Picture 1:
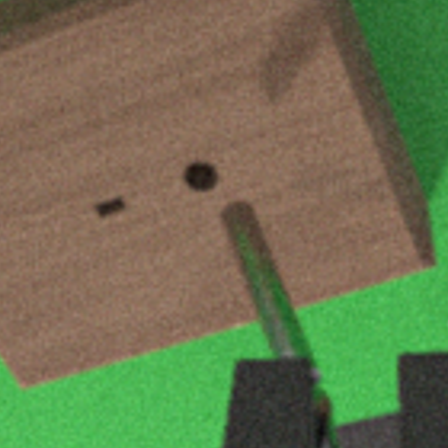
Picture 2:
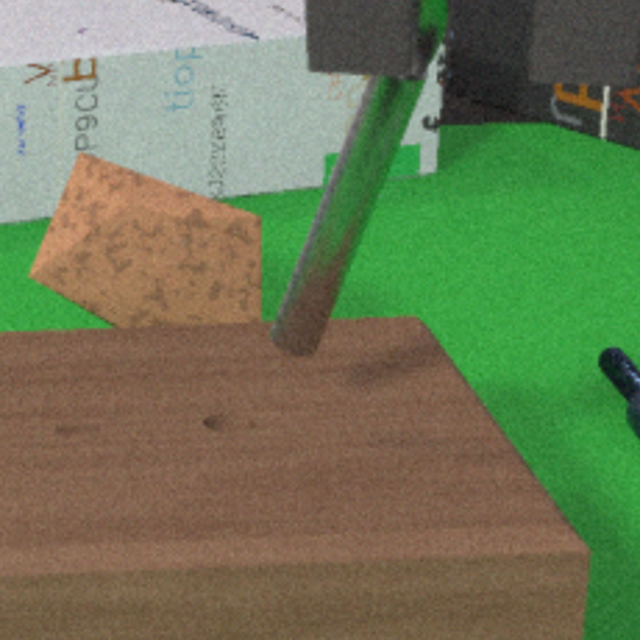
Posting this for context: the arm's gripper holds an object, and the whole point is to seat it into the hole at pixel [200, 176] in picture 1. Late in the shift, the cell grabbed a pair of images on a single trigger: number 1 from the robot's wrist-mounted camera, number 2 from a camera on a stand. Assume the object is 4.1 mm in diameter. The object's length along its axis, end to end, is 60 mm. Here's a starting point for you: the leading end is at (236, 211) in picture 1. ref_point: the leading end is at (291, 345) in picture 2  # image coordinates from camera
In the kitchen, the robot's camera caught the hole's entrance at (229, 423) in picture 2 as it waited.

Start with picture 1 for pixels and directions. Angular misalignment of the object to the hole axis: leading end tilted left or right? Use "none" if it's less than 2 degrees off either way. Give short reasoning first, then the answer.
Leading end at (236, 211)
30 mm back along its center line: (312, 405)
If it were straight, that would be at (219, 377)
The difference has a component of 98.7 px right
At about 10.11 px/mm, that's 98.7 / 10.11 = 9.8 mm
Its back end leans asin(9.8 / 30) = 19° that way, so its leading end points left
=> Left
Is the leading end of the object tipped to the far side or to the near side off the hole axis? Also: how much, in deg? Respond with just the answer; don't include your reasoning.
Near side, 8 degrees
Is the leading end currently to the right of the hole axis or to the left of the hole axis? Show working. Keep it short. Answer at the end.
Leading end at (236, 211), hole at (200, 176)
Gap along the axis ≈ 7.6 mm
Pushed straight in, it lands at (240, 178)
Its miss has a component of 39.4 px right
Scale that way ≈ 8.04 px/mm
Offset = 39.4 / 8.04 = 4.9 mm
=> Right
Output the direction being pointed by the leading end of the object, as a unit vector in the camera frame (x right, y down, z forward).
[-0.36, -0.63, 0.69]
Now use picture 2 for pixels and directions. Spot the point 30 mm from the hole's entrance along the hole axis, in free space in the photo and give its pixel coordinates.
(243, 74)
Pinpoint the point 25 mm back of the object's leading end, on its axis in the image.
(394, 86)
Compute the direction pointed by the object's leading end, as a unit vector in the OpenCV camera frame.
[-0.21, 0.75, 0.62]
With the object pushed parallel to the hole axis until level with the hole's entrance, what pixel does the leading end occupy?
(287, 430)
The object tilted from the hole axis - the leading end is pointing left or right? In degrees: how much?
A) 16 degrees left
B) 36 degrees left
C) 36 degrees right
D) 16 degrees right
A
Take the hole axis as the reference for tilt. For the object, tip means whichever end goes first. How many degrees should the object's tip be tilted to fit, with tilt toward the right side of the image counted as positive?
16°
